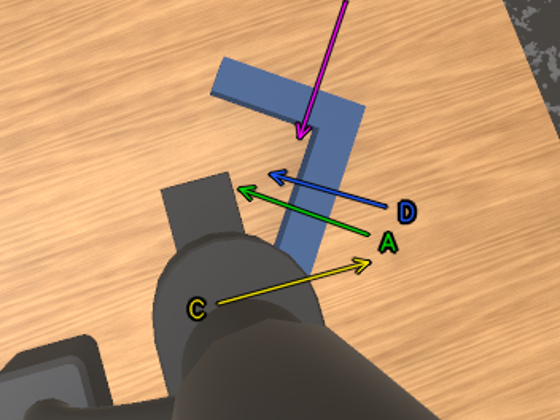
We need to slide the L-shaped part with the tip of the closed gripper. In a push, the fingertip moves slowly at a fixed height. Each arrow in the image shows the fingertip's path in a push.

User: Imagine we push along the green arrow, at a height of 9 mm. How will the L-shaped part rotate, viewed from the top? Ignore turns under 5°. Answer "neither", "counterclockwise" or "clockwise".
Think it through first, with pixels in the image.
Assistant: The push goes from (367, 234) to (240, 189).
In the image, it goes mostly left.
The center of mass is at (297, 154).
The push's line passes below the center of mass.
Pushing left, below the center of mass, turns it clockwise.
Answer: clockwise
